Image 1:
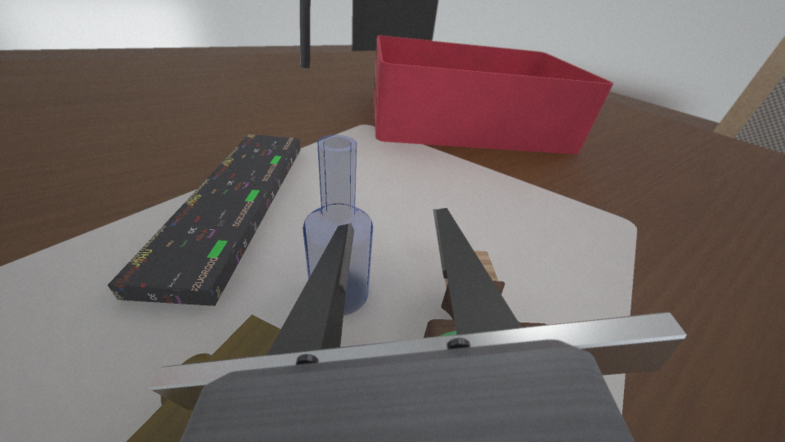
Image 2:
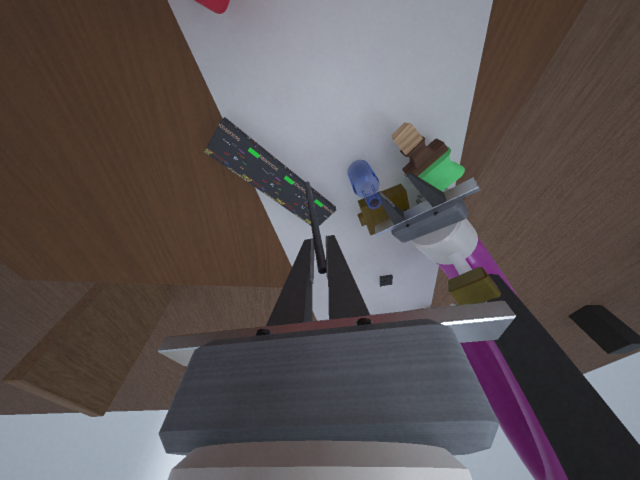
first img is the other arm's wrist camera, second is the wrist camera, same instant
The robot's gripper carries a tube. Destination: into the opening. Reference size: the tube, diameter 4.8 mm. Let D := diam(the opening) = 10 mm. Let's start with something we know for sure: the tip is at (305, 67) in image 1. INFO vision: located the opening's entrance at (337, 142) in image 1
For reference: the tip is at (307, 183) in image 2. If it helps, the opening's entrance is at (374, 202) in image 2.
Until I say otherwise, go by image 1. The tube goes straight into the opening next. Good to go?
No. Swing the tube's rear end 4° to the left and 2° away from the viewer, pivoting on its tip. Move the tube 11.8 mm to the right and 71.2 mm toward the viewer. Then push it straight in.
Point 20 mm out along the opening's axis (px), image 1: (336, 84)
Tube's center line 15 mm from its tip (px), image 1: (305, 33)
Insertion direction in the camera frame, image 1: [-0.09, 0.79, 0.61]
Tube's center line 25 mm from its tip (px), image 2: (309, 196)
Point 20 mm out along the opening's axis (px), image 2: (379, 213)
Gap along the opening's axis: 9.0 mm
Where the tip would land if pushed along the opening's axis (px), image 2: (307, 179)
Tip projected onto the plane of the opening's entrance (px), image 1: (306, 85)

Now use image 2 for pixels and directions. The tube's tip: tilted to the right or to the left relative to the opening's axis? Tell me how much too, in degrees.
5° left

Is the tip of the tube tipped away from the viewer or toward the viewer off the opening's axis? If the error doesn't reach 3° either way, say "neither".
neither

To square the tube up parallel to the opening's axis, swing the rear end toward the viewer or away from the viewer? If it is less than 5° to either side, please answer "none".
none
